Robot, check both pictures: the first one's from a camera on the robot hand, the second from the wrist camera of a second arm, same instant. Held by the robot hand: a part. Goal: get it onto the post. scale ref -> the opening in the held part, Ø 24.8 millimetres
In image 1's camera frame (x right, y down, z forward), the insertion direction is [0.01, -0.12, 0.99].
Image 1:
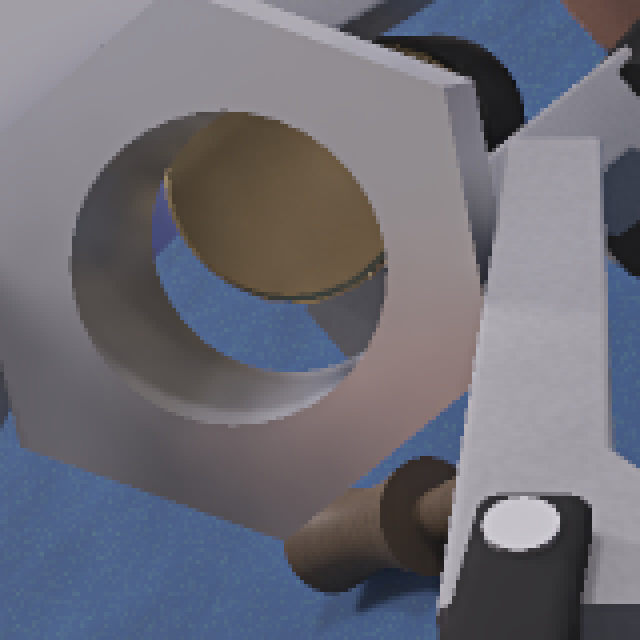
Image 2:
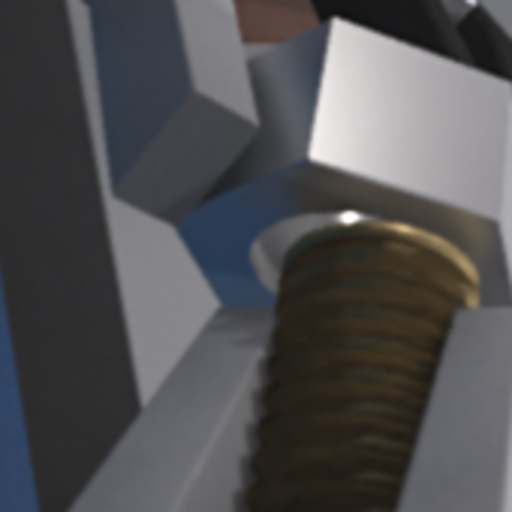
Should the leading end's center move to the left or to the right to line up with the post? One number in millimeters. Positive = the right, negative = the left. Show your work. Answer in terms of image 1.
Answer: Leading end at (288, 238), post at (287, 178)
Gap along the axis ≈ 2.0 mm
Pushed straight on, it lands at (293, 235)
Its miss has a component of 4.4 px to the right
Scale that way ≈ 10.88 px/mm
Offset = 4.4 / 10.88 = 0.4 mm
So: -0.4
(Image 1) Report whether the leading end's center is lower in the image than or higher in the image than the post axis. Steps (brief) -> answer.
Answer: Leading end at (288, 238), post at (287, 178)
Gap along the axis ≈ 2.0 mm
Pushed straight on, it lands at (293, 235)
Its miss has a component of 57.1 px toward the bottom of the picture
Scale that way ≈ 10.86 px/mm
Offset = 57.1 / 10.86 = 5.3 mm
So: lower
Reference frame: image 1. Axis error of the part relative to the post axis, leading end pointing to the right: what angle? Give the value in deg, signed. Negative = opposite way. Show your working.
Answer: Leading end at (288, 238)
20 mm back along its center line: (229, 269)
If it were straight, that would be at (229, 269)
The difference has a component of 0.0 px to the right
At about 12.73 px/mm, that's 0.0 / 12.73 = 0.0 mm
Its back end leans asin(0.0 / 20) = 0° that way
So: 0
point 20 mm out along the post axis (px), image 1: (229, 199)
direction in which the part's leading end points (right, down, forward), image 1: [0.01, -0.12, 0.99]
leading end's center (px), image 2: (355, 271)
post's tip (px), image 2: (383, 272)
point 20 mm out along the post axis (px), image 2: (400, 140)
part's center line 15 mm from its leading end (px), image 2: (369, 173)
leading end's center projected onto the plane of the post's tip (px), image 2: (353, 285)
